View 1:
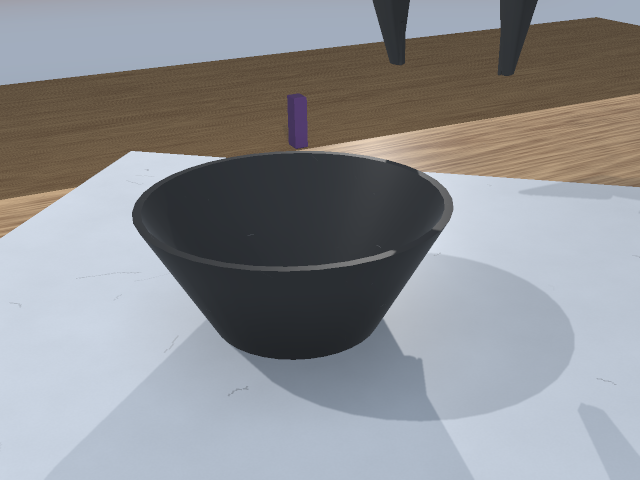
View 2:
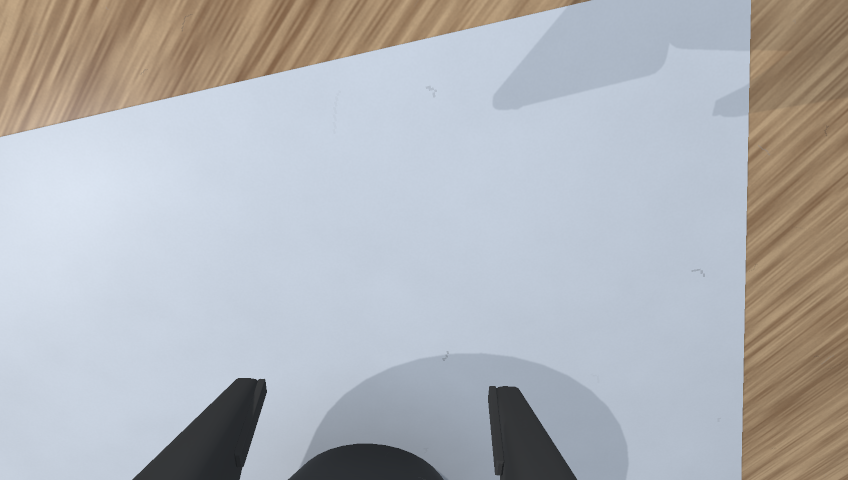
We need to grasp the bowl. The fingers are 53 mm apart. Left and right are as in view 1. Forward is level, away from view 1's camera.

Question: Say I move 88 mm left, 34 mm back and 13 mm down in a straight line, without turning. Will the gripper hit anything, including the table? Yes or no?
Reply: No
